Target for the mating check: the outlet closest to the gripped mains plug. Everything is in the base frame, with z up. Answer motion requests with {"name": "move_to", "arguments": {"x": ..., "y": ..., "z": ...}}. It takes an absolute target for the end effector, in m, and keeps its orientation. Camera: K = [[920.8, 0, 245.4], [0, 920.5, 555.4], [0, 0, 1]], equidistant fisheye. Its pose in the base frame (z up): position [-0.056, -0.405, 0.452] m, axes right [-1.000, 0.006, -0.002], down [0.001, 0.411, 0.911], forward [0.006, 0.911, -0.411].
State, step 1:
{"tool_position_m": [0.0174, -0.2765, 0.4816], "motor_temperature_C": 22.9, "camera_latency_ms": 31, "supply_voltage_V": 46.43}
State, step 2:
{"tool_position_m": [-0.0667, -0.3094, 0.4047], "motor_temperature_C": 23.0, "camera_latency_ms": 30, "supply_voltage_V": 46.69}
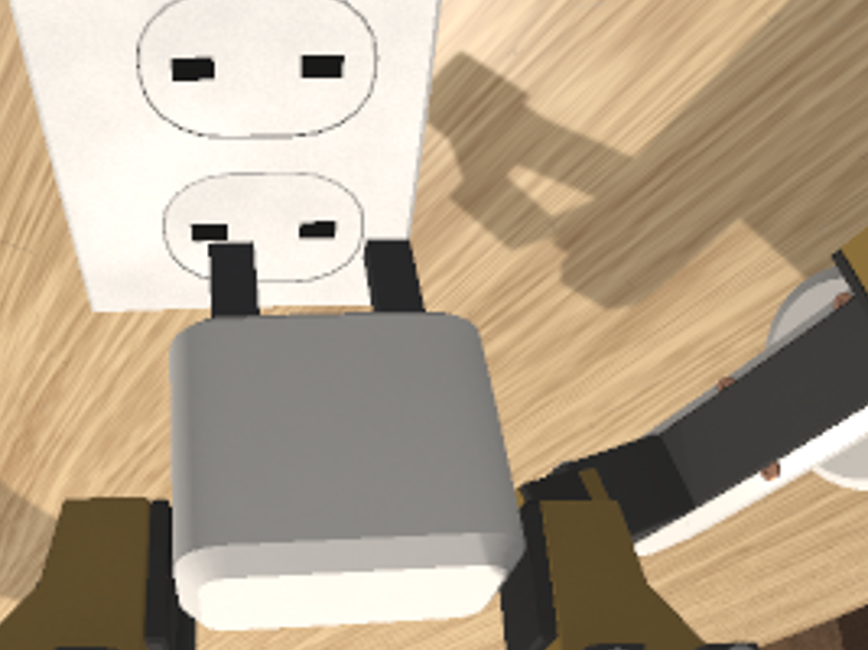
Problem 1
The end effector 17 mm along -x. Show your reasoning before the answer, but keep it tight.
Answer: Now at [-0.0667, -0.3094, 0.4047]
Move by [-0.0170, 0.0000, 0.0000]
x: -0.0667 - 0.0170 = -0.0837
y: -0.3094 + 0.0000 = -0.3094
z: 0.4047 + 0.0000 = 0.4047
Answer: {"name": "move_to", "arguments": {"x": -0.0837, "y": -0.3094, "z": 0.4047}}

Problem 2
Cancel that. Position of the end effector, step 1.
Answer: [0.0174, -0.2765, 0.4816]

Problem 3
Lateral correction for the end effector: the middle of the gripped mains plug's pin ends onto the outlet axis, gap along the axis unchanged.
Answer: {"name": "move_to", "arguments": {"x": -0.0597, "y": -0.3106, "z": 0.4047}}
